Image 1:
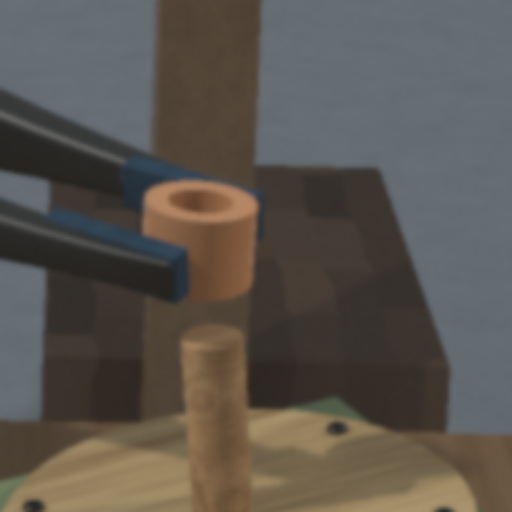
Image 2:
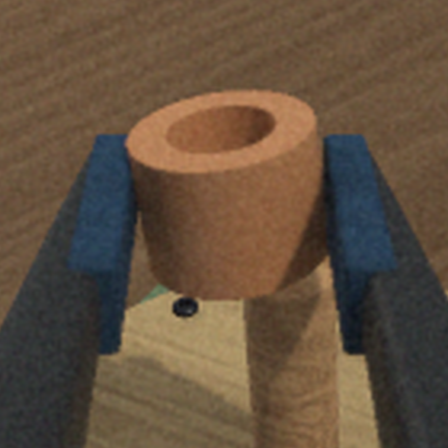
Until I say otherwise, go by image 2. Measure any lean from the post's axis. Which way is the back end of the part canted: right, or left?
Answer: It's canted left.

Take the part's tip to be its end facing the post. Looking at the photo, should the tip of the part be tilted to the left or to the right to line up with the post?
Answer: To the left.

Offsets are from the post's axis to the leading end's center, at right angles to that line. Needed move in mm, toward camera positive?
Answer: -8.4 mm

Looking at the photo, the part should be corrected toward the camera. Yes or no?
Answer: No

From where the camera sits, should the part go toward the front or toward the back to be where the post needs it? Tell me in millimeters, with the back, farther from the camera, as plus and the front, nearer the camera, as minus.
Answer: +8.4 mm

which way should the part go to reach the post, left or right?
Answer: right

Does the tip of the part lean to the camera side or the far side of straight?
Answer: It leans to the camera side, by 6°.

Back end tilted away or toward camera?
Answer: away
